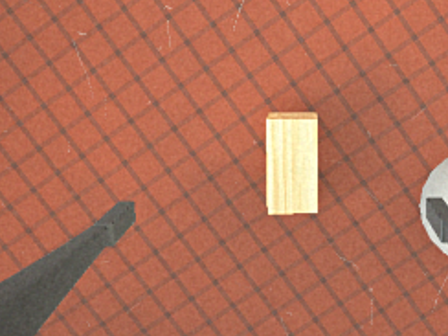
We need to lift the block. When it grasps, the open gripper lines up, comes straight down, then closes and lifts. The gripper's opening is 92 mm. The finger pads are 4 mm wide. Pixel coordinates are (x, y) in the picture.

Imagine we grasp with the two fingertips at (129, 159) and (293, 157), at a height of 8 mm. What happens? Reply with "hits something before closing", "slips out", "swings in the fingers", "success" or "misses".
hits something before closing
